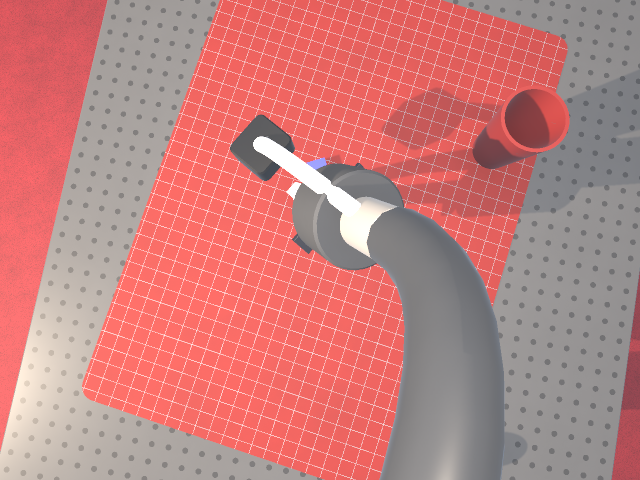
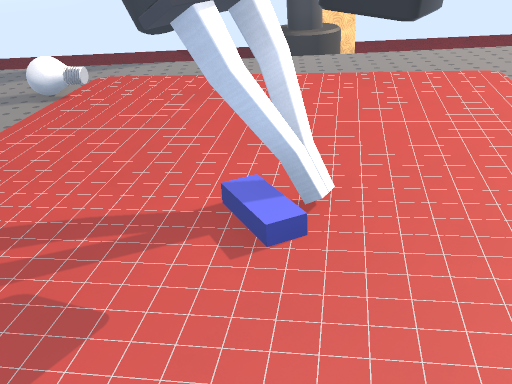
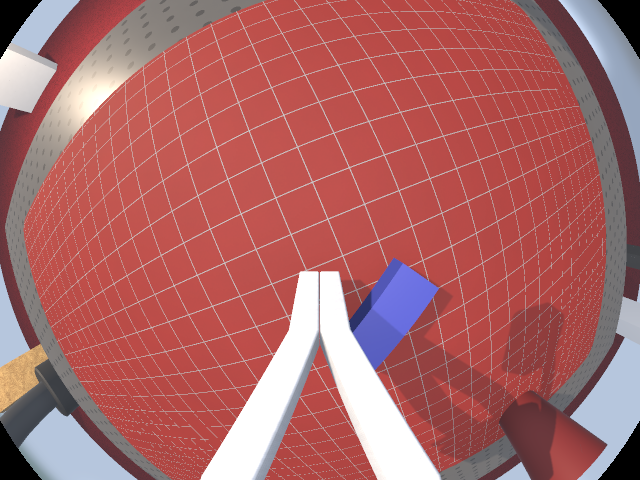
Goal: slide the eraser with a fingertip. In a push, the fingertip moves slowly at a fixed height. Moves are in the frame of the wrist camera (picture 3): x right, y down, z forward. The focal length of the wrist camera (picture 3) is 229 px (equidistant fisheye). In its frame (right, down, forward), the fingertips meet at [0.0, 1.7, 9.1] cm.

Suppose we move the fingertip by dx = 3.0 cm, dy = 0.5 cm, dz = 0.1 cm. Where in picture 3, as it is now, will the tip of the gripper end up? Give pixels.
[391, 291]

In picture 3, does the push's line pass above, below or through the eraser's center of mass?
Above it

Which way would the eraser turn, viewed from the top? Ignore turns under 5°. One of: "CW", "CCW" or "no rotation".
CW

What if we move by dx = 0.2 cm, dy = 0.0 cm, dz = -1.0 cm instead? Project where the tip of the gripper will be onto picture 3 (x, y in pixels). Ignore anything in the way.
[324, 286]
